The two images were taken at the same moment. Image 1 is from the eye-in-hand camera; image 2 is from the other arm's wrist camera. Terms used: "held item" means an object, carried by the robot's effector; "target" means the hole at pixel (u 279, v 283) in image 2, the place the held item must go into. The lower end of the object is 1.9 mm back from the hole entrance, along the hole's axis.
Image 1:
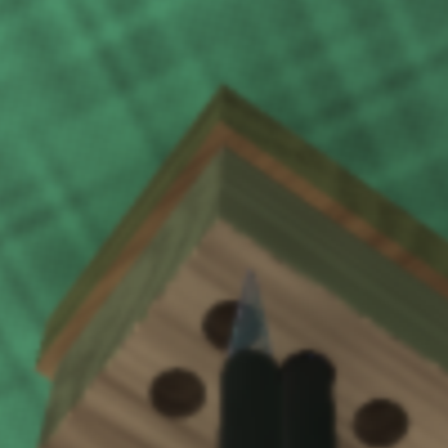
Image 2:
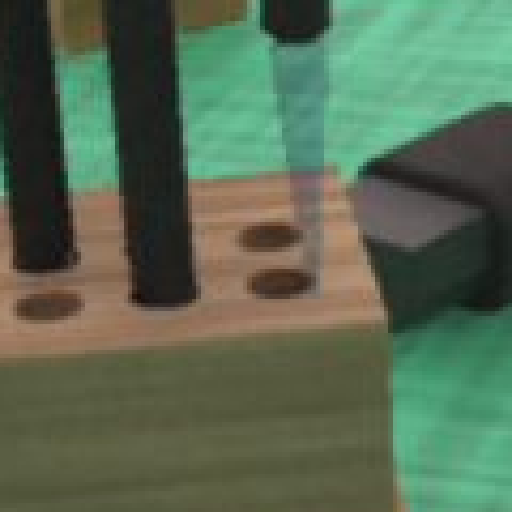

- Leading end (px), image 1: (250, 274)
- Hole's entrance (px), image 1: (231, 326)
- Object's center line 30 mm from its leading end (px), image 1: (250, 403)
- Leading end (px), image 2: (313, 293)
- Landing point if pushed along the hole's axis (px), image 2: (315, 312)
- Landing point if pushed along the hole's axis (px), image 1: (251, 267)
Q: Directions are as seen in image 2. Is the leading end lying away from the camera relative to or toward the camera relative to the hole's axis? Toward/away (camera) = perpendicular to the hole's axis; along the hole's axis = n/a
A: Toward
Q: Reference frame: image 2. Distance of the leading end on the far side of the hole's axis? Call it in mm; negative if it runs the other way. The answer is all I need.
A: -7
